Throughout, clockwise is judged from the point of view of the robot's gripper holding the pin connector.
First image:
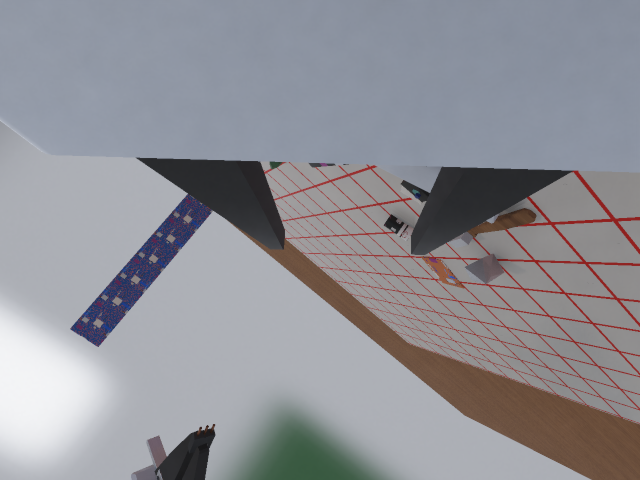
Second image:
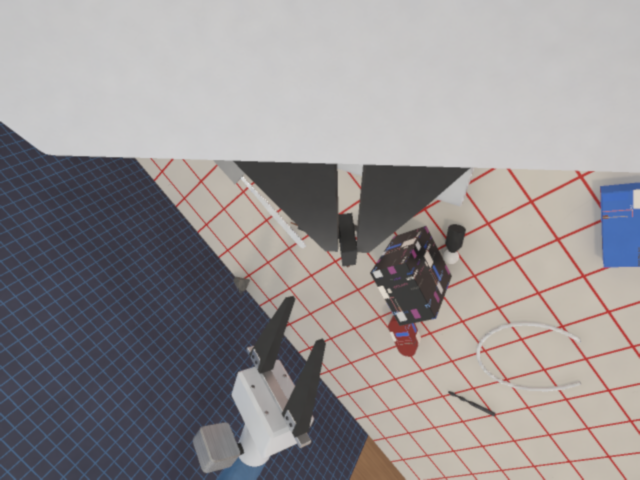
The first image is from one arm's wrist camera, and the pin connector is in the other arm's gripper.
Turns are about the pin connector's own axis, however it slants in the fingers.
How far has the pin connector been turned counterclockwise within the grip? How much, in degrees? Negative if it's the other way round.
9
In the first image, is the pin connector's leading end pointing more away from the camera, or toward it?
Toward
